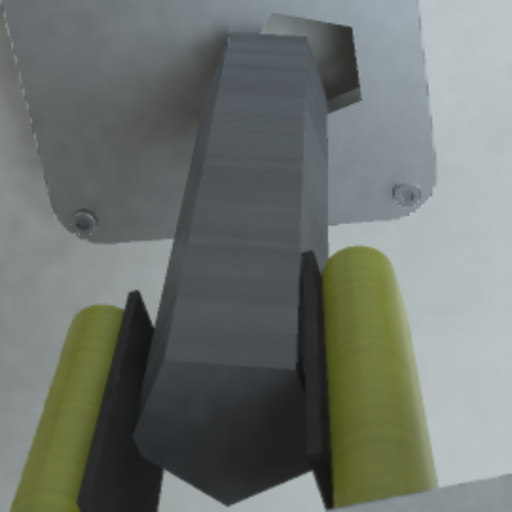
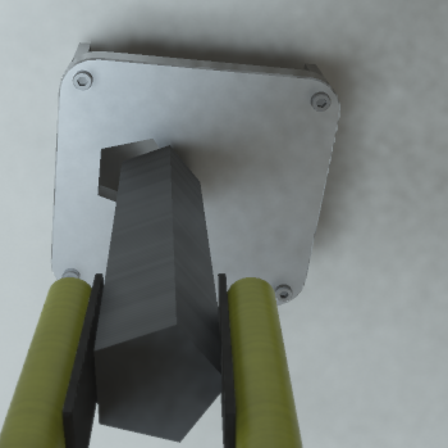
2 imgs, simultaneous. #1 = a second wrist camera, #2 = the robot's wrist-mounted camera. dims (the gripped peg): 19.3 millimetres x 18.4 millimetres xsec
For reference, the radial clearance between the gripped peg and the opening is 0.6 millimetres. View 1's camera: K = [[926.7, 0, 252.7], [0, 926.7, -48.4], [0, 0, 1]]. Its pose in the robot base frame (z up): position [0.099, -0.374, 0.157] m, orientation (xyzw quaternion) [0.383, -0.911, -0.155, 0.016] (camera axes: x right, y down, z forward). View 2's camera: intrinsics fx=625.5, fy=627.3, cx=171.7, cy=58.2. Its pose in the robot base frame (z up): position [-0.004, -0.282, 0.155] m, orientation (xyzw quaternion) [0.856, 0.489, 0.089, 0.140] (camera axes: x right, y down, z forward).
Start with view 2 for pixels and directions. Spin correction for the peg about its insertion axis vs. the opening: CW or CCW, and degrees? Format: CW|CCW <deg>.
CW 7
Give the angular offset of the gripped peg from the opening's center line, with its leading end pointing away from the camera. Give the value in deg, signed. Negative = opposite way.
5
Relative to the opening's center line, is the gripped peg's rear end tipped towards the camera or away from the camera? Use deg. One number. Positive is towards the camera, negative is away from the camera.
5
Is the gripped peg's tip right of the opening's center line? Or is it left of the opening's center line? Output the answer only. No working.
Right
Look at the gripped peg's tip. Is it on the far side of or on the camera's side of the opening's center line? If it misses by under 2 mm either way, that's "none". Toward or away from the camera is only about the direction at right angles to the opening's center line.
none
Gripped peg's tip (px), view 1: x=266, y=80
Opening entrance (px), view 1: x=302, y=69
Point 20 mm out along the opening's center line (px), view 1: x=296, y=129
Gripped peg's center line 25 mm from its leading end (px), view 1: x=256, y=175
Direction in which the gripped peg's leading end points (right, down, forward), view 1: [0.07, -0.38, 0.92]
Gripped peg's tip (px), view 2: x=157, y=183
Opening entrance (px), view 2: x=135, y=175
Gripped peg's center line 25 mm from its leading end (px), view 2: x=157, y=237
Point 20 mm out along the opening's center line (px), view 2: x=131, y=222
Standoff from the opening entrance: 0.28 cm
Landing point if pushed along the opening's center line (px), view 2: x=157, y=177
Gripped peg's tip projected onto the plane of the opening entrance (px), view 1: x=268, y=73
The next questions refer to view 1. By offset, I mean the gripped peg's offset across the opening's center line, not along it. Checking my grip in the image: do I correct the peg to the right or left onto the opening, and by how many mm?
Right, 5.3 mm
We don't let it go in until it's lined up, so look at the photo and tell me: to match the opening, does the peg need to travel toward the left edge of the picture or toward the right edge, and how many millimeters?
Toward the right edge, 5.3 mm
